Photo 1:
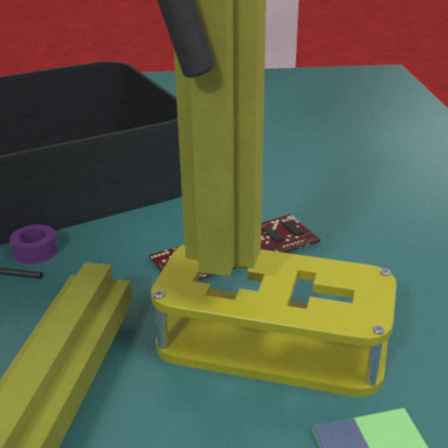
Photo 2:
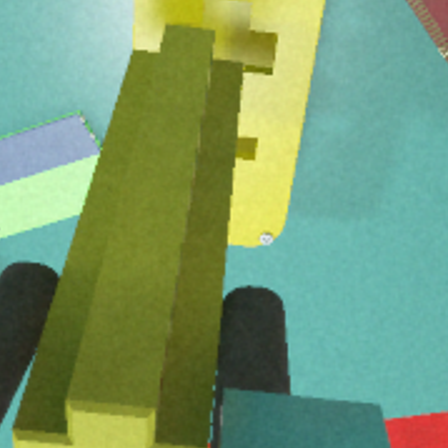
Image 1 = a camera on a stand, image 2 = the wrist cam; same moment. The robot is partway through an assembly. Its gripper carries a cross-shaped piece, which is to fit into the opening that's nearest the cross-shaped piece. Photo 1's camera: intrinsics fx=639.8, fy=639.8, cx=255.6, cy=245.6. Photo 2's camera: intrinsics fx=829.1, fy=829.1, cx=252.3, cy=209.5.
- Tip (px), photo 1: x=223, y=256
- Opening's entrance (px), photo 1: x=229, y=277
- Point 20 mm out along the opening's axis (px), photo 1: x=228, y=240
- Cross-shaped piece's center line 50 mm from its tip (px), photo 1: x=221, y=147
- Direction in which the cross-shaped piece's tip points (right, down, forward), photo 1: [-0.01, 0.84, 0.55]
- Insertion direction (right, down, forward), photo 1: [-0.01, 0.84, 0.55]
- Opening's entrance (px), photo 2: x=223, y=48
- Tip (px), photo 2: x=187, y=75
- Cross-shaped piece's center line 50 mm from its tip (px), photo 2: x=165, y=186
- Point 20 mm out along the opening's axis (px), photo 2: x=218, y=83
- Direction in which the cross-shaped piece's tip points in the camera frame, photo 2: [0.04, -0.62, 0.78]
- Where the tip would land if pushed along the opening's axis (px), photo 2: x=193, y=45
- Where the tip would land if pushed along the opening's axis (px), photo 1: x=224, y=288
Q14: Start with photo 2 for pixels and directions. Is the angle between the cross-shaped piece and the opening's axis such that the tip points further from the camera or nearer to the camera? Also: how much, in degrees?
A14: 0 degrees
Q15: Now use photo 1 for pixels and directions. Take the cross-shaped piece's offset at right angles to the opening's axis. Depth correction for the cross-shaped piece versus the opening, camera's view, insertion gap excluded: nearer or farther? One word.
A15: farther
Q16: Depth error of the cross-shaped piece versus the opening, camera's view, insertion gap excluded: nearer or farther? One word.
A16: nearer
